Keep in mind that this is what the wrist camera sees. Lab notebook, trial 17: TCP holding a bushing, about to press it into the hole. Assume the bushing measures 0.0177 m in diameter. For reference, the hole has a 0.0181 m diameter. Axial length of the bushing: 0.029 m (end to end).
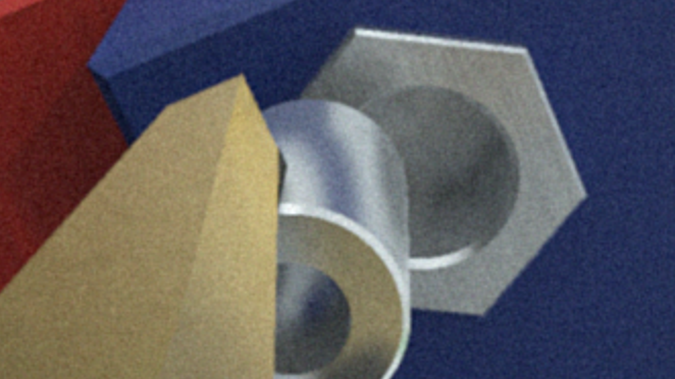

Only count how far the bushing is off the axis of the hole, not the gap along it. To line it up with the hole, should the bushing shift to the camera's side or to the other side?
the other side

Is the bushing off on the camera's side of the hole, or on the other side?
the camera's side

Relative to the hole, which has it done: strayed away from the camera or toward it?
toward

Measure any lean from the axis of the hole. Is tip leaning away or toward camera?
away

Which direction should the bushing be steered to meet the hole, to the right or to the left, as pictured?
It should be steered to the right.
